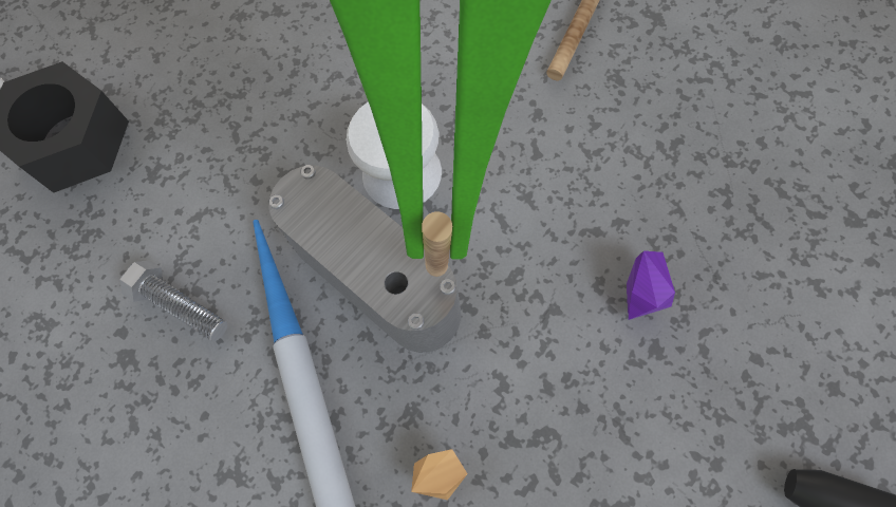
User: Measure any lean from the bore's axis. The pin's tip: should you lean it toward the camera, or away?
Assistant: toward

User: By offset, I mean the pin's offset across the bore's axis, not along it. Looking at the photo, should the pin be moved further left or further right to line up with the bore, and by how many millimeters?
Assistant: Further left, 12.8 mm

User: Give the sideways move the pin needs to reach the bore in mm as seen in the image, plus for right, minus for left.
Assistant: -12.8 mm

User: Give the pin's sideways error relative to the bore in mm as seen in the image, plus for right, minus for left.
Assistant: +12.8 mm
